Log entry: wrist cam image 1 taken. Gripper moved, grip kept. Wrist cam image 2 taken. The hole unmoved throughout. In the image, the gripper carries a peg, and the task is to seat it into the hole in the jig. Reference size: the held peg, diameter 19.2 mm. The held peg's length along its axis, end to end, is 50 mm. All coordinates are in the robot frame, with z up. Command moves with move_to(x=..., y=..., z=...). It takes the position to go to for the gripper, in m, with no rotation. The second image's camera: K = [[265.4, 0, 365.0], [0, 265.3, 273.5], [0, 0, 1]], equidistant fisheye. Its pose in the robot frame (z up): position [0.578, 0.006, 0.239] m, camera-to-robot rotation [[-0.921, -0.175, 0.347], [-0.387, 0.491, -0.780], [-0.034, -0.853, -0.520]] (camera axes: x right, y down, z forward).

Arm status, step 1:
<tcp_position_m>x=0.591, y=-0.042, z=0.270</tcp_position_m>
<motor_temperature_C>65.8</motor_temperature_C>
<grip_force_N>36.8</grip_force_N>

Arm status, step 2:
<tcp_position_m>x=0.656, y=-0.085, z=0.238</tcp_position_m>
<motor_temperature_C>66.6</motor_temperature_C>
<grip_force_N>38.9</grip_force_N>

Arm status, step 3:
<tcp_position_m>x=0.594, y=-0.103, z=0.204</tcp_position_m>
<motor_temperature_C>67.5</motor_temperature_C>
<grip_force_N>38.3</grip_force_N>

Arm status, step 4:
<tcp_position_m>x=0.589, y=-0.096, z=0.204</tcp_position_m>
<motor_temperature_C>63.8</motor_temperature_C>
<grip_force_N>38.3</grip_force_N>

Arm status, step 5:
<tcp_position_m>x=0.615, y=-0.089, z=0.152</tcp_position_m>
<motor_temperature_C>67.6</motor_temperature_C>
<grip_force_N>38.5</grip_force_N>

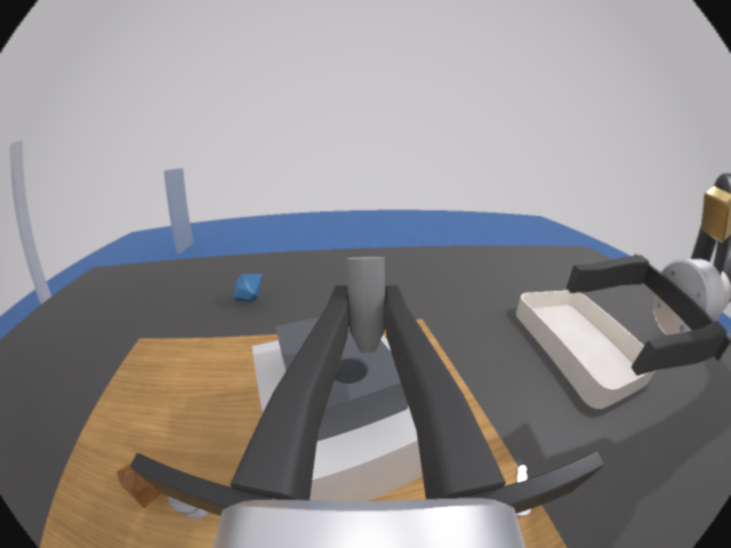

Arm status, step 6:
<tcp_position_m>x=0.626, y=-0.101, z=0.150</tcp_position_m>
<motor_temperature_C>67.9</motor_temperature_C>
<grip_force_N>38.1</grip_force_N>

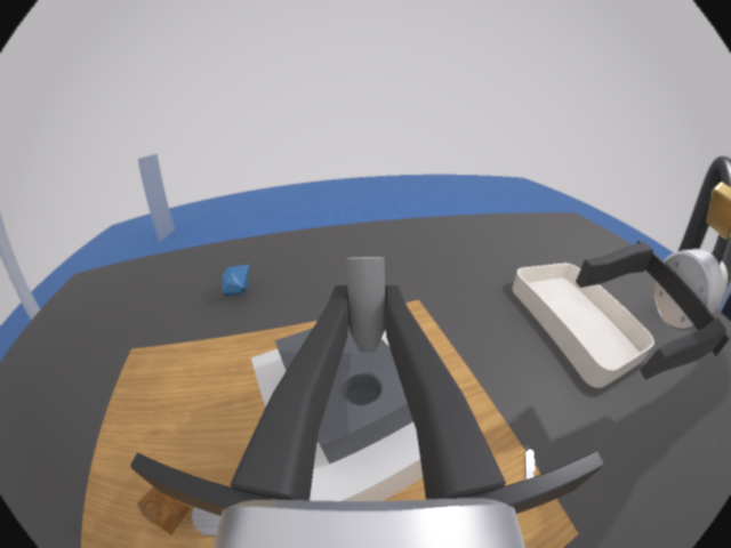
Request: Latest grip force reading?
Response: 38.1 N
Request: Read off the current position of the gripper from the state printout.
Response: x=0.626, y=-0.101, z=0.150
